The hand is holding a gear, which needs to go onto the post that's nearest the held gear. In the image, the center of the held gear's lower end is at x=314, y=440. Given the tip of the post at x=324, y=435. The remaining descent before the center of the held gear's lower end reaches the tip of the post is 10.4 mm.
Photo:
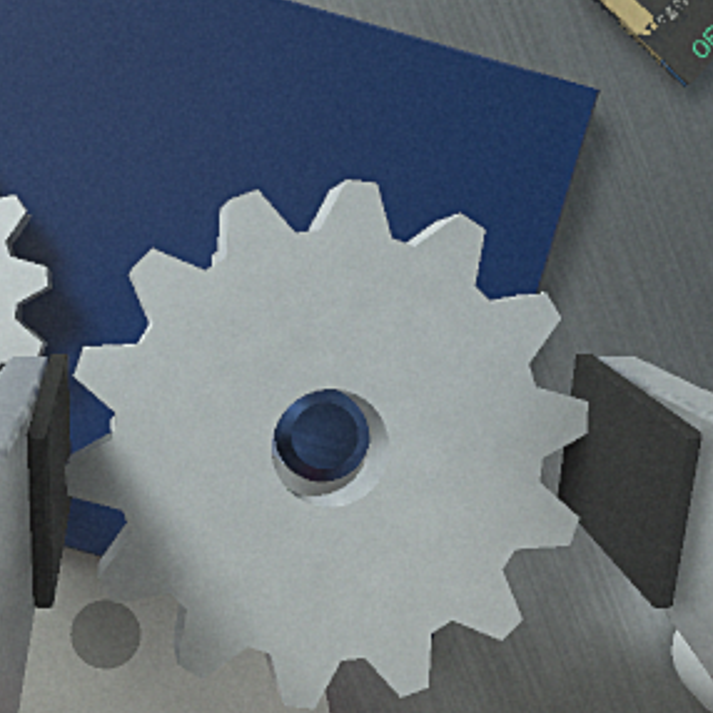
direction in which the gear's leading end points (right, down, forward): [-0.05, -0.06, 1.00]
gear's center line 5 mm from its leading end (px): x=324, y=445
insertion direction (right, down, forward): [0.00, -0.06, 1.00]
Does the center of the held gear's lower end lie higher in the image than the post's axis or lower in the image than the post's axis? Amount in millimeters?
higher, 0.4 mm
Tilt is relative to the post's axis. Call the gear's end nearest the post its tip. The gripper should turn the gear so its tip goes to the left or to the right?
So the tip goes to the right.
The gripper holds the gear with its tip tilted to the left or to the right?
The tip is tilted to the left.
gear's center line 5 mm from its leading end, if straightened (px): x=322, y=445
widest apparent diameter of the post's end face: 67 px
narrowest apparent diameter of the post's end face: 66 px
